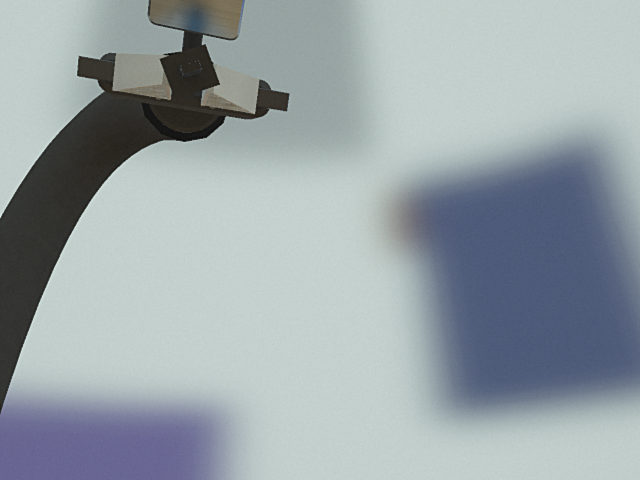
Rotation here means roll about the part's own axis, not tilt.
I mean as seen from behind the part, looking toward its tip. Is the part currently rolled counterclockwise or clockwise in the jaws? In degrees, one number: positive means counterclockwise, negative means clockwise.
-28
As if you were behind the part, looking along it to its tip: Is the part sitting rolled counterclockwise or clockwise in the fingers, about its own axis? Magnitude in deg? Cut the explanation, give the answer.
clockwise, 28°
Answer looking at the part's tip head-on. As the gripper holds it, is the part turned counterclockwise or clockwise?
counterclockwise
